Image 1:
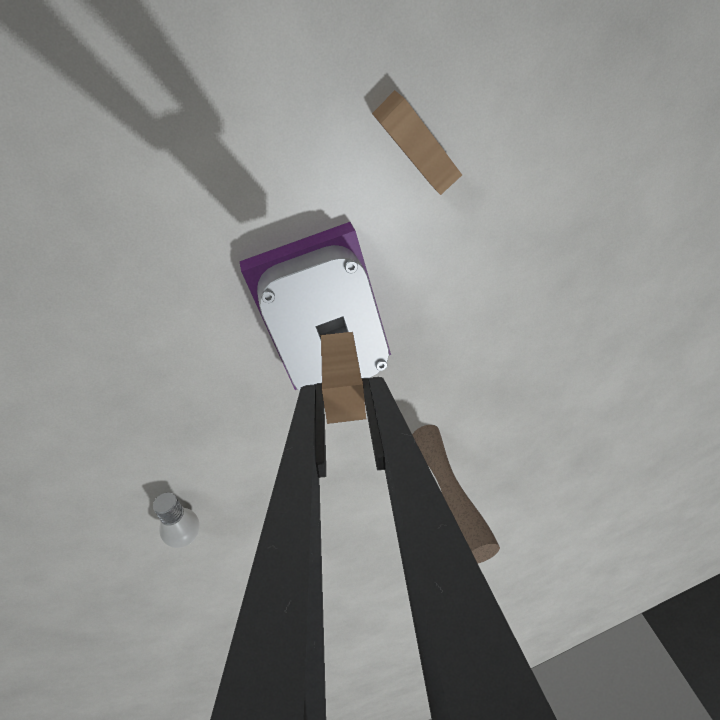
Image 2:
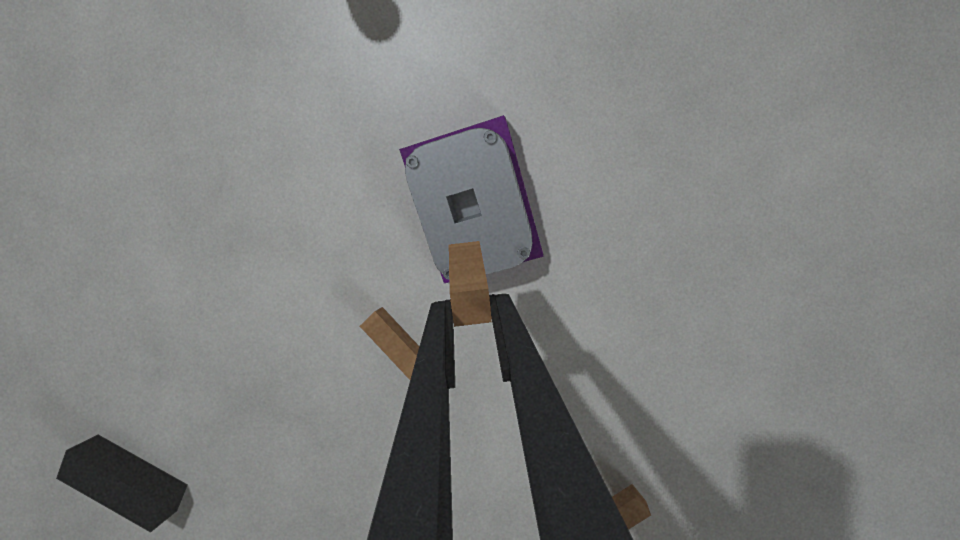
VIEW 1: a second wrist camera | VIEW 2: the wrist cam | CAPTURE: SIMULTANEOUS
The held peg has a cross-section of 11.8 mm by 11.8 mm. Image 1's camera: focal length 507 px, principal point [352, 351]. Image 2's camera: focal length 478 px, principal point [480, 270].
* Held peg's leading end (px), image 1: [338, 348]
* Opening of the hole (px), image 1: [333, 333]
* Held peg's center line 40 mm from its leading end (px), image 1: [344, 402]
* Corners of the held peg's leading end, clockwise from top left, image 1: [320, 335], [353, 331], [356, 360], [324, 364]
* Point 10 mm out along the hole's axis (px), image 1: [338, 344]
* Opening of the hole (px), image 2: [463, 206]
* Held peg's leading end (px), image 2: [465, 256]
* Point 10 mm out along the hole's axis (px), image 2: [460, 209]
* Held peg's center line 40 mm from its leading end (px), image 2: [470, 306]
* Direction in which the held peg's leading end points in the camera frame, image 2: [-0.07, -0.40, 0.91]
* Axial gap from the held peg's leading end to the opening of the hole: 35.7 mm
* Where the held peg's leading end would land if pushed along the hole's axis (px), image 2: [475, 238]
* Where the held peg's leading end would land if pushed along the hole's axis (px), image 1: [321, 304]
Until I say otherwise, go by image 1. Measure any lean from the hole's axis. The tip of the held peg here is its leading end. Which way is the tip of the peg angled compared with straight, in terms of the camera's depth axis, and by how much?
Away from the camera, 11.3°
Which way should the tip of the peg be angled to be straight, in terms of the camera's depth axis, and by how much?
Toward the camera, 11.3°
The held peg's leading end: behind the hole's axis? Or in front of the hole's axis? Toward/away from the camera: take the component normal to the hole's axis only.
In front
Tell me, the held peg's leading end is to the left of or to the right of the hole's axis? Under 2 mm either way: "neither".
neither
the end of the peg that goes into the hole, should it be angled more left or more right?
left
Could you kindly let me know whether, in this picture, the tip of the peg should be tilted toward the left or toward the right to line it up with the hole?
The tip should be tilted toward the left.
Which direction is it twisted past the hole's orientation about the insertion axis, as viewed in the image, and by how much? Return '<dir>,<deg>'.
clockwise,11.5
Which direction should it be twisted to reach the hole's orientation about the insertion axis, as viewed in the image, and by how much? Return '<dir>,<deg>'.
counterclockwise,11.5
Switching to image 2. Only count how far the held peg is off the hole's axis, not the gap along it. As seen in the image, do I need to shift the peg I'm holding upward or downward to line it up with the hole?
upward
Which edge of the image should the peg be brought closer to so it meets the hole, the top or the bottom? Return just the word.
top
